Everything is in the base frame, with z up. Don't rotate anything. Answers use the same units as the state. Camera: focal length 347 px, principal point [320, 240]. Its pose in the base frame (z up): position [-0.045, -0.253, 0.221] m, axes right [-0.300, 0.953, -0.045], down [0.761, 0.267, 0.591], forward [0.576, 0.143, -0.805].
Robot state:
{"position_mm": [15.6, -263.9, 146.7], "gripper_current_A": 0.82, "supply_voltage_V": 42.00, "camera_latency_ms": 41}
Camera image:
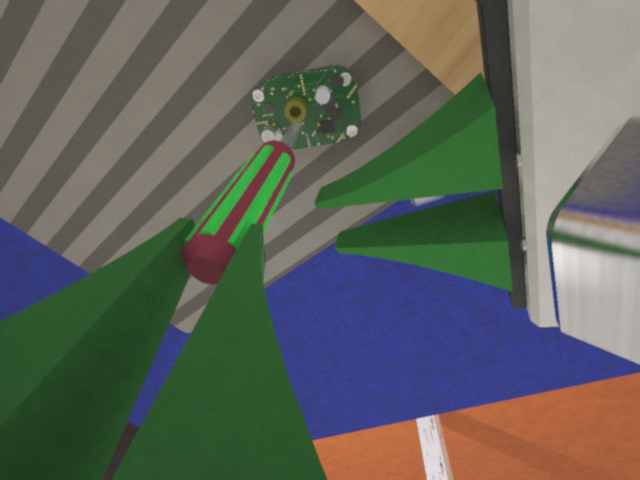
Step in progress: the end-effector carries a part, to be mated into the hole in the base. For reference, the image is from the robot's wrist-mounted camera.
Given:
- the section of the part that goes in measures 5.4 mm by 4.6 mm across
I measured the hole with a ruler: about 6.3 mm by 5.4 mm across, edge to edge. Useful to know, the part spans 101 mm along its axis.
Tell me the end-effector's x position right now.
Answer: 15.6 mm
